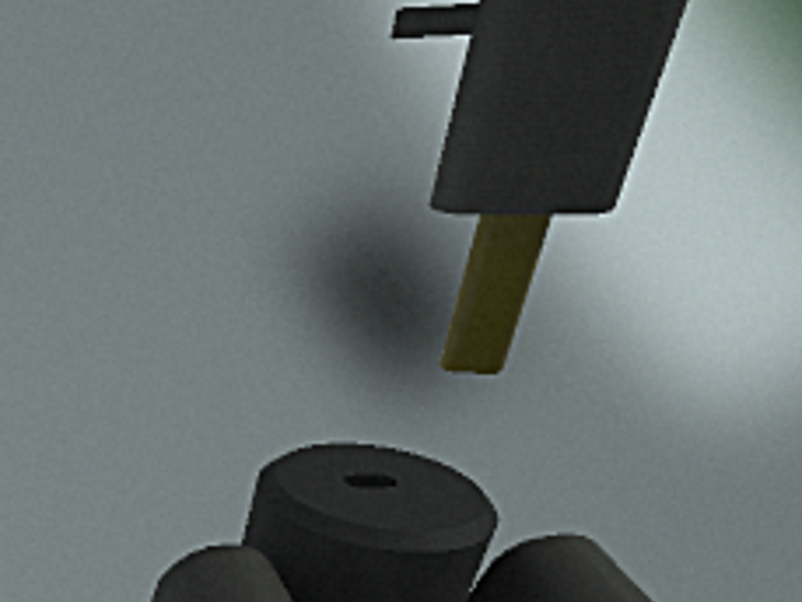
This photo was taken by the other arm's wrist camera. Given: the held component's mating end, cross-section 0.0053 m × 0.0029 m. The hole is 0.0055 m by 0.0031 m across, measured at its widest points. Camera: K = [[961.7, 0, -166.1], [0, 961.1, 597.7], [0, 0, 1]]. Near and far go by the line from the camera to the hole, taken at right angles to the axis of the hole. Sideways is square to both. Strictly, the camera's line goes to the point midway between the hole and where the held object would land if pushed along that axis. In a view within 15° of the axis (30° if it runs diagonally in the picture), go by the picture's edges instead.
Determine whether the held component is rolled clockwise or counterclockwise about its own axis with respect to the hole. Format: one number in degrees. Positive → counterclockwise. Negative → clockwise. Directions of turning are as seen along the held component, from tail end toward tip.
-27

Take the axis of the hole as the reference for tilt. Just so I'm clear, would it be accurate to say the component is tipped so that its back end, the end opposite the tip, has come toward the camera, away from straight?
Yes

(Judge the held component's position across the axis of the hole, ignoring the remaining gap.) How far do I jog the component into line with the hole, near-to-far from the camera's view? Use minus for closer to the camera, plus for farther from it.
+2.9 mm

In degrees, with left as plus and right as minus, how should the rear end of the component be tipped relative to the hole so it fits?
-3°

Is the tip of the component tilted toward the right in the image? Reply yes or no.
yes
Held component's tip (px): (470, 367)
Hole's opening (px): (370, 481)
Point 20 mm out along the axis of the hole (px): (429, 293)
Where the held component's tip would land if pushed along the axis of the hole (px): (422, 504)
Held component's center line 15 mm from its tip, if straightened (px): (529, 198)
